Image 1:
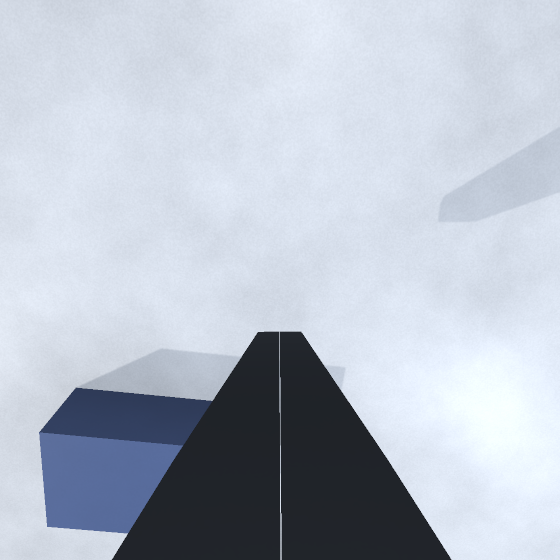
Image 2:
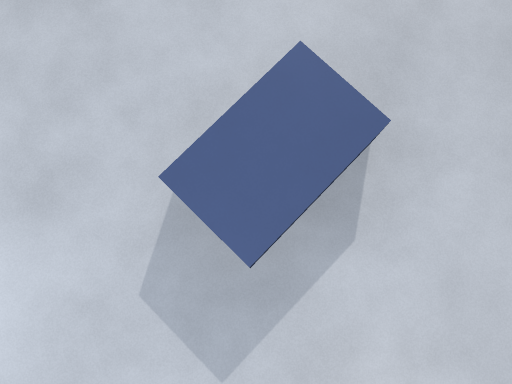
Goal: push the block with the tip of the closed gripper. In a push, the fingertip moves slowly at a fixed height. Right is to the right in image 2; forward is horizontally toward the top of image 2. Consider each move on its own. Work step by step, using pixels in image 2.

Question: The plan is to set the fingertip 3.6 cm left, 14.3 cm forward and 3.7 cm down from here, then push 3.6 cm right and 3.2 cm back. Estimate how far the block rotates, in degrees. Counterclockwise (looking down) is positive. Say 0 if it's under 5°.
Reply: Center of mass: [274, 158]
Path: [249, 53] to [330, 120]
Looking along the push, its line passes 3.2 cm left of the center of mass.
Pushing on the left turns it clockwise.
Answer: -36

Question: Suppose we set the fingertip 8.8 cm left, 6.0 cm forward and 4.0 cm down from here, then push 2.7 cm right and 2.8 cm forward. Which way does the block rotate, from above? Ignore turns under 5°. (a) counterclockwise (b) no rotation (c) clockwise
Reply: Center of mass: [274, 158]
Path: [128, 234] to [193, 170]
Looking along the push, its line passes 2.3 cm left of the center of mass.
Pushing on the left turns it clockwise.
Answer: c

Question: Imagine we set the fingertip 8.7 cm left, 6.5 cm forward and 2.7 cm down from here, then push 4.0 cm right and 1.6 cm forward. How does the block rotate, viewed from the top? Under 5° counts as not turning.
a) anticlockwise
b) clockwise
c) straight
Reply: Center of mass: [274, 158]
Path: [120, 217] to [220, 179]
Looking along the push, its line passes 0.1 cm right of the center of mass.
That leaves almost no lever to turn it.
Answer: c
